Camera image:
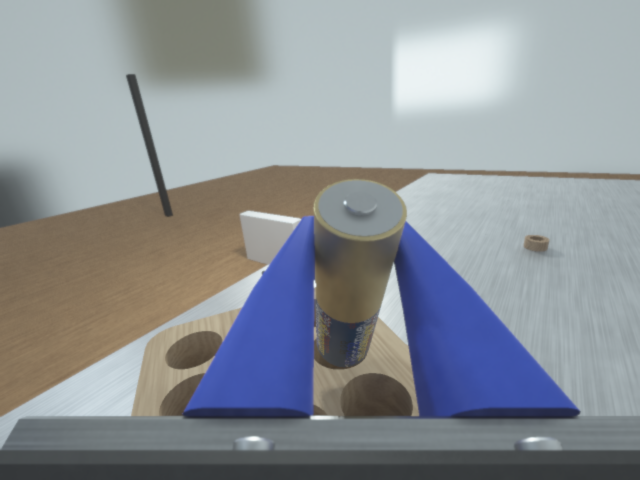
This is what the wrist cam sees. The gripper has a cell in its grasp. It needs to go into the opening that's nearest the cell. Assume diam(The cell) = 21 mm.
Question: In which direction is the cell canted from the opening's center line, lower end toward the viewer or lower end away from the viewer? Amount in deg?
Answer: 25° away
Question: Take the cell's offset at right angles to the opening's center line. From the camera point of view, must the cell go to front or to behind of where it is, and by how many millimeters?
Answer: To behind, 4.2 mm
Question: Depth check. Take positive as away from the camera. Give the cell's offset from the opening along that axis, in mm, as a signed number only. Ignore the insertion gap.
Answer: -4.2
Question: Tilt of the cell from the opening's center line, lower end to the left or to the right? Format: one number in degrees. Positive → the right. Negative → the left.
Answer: -5
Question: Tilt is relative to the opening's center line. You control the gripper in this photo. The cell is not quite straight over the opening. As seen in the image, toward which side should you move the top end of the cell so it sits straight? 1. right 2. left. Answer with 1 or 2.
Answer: 2
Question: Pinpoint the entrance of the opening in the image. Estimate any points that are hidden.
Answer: (339, 347)
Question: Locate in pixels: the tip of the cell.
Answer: (342, 340)
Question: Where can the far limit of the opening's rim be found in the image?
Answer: (338, 329)
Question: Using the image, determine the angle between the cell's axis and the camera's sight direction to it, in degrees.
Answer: 25
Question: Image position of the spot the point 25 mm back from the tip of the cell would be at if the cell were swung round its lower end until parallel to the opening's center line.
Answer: (339, 285)
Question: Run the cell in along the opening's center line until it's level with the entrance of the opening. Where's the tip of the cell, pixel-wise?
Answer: (343, 354)
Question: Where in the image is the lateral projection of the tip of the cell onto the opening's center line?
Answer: (338, 333)
